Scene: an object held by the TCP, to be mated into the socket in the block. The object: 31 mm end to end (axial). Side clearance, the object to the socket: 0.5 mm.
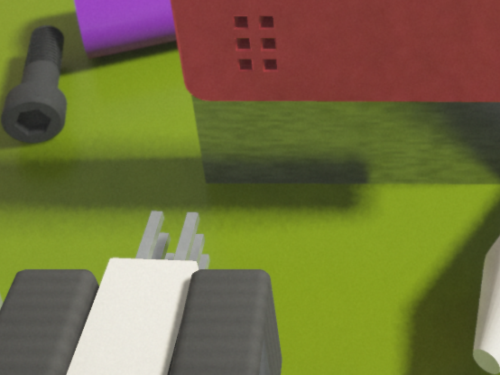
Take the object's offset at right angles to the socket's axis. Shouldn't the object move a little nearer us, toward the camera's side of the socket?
Yes
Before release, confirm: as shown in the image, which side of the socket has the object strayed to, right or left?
Left
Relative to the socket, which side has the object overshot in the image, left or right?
Left
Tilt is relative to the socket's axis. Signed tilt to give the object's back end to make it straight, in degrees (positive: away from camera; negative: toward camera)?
-7°
